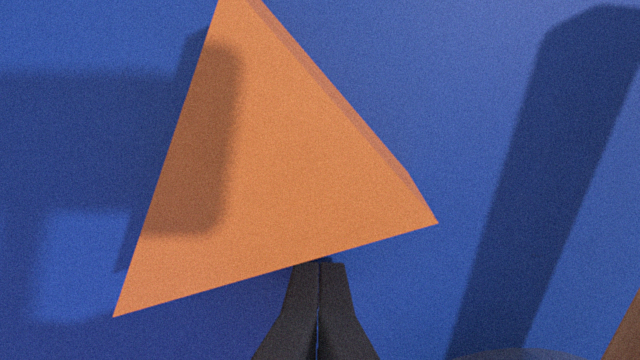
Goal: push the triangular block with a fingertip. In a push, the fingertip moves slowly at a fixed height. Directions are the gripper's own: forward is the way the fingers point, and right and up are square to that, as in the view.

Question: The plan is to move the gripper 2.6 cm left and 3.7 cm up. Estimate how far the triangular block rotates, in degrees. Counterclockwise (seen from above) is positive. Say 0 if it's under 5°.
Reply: -27

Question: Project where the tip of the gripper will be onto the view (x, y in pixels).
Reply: (237, 189)

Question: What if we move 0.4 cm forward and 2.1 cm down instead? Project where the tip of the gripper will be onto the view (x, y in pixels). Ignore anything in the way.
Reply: (317, 324)

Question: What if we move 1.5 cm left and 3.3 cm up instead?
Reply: (275, 200)
